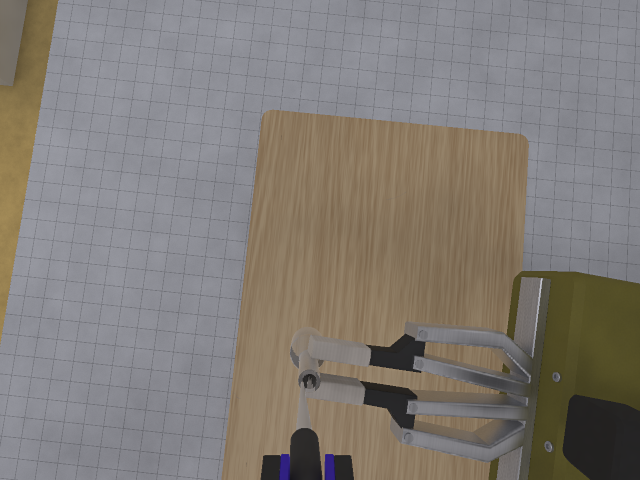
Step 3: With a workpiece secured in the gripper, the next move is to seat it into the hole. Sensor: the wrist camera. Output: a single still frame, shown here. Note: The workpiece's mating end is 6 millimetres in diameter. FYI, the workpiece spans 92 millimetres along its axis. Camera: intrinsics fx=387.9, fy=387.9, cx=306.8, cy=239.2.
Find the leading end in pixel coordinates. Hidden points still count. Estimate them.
(302, 382)
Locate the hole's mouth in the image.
(309, 381)
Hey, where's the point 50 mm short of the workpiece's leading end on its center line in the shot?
(304, 449)
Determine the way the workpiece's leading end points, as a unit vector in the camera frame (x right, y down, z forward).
[-0.03, -0.04, 1.00]
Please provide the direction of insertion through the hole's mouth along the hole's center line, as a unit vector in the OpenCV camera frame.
[-0.01, 0.09, 1.00]
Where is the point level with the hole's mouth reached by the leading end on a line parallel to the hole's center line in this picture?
(302, 381)
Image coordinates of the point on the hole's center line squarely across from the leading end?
(309, 382)
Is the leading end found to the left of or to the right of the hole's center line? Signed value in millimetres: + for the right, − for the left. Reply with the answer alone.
-3.2
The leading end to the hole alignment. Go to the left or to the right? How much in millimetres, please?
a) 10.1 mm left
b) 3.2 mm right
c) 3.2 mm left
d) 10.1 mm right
b
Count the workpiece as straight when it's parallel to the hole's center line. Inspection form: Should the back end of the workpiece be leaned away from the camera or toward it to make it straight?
The back end should be leaned 7° toward the camera.
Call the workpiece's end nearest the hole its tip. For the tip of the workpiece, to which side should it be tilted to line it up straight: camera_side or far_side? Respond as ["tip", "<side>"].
["tip", "far_side"]
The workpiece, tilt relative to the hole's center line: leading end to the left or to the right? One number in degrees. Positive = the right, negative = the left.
-1
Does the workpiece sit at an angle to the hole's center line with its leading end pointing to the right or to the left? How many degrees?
left, 1°
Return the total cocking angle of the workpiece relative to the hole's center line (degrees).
8°
